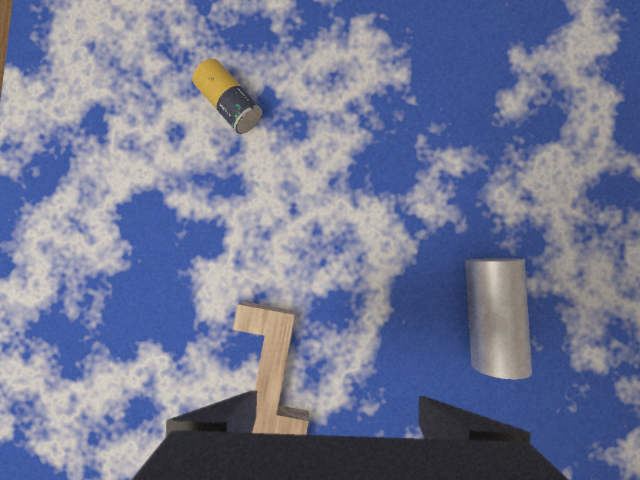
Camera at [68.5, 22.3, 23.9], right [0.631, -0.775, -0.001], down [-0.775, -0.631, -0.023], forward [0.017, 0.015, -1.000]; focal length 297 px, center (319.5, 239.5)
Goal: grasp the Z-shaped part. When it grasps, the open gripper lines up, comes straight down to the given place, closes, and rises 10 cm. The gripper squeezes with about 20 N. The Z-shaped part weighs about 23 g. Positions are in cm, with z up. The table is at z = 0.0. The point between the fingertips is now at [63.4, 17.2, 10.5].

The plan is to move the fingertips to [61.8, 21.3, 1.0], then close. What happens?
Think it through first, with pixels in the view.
Open fingertips: [229, 321] and [323, 324]
Their height above the table: 1.0 cm
Way in: clear.
The fingers overlap it by 0.4 cm from their tips.
Width at the pads: 4.6 cm
Once gripped, the pads press on it head-on.
Weight: about 23 g
Center of mass: [271, 371], 3.9 cm horizontally from the middle of where it's gripped
The pads can hold that.
Answer: It's held firmly, and lifts cleanly.
